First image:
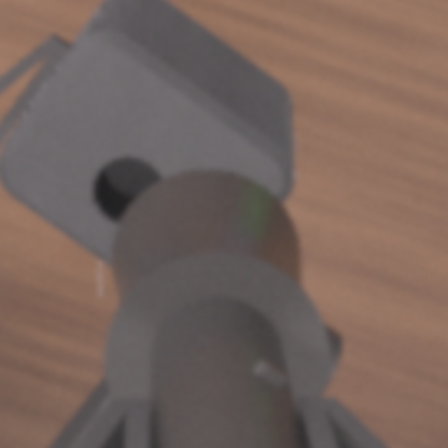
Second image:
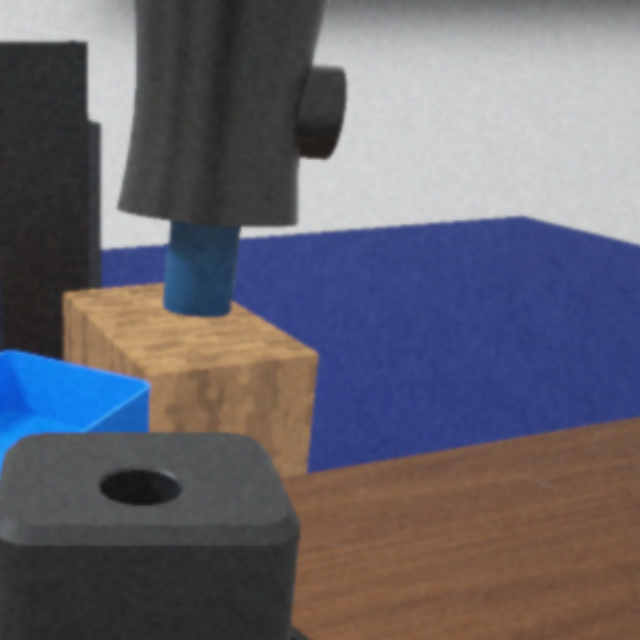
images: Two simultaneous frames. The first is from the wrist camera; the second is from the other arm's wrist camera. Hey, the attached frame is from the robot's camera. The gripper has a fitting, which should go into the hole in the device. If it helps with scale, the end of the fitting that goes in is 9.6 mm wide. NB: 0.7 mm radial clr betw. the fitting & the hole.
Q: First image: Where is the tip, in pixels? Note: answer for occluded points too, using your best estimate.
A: [202, 222]
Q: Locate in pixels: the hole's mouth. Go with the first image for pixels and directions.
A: [128, 193]
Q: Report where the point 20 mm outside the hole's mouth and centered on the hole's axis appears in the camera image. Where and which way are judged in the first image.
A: [113, 242]
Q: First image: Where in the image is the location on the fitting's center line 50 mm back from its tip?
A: [221, 401]
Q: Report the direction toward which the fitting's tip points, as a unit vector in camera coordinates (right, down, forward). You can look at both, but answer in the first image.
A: [-0.01, -0.19, 0.98]
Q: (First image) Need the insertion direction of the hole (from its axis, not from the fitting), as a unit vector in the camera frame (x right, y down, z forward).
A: [0.09, -0.19, 0.98]
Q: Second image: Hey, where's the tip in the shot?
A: [196, 310]
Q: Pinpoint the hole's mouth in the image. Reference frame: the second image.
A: [140, 485]
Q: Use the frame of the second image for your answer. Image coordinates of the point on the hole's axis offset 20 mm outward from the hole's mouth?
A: [143, 345]
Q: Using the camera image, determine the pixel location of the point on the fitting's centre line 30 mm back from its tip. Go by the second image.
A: [220, 82]
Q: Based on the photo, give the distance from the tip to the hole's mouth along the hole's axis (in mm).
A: 22 mm
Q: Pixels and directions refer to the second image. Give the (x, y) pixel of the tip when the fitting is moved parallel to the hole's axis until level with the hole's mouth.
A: [190, 452]
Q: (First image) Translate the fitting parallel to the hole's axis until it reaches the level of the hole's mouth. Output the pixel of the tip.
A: [210, 171]
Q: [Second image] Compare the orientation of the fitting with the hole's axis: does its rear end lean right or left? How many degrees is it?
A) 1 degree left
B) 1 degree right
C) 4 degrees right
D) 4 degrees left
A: C
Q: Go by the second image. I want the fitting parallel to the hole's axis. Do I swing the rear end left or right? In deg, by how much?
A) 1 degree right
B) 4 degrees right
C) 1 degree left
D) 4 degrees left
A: D
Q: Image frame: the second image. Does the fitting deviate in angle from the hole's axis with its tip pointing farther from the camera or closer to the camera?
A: Closer
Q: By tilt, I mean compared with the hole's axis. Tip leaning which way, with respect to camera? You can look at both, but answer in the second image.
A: Toward the camera.
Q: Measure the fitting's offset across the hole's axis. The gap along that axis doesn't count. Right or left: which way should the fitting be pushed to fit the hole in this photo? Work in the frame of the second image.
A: It should be pushed to the left.
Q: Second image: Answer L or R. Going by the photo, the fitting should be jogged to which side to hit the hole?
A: L
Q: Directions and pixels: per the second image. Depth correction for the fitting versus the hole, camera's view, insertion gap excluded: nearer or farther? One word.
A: nearer
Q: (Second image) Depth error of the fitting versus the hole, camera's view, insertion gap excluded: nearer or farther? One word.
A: farther
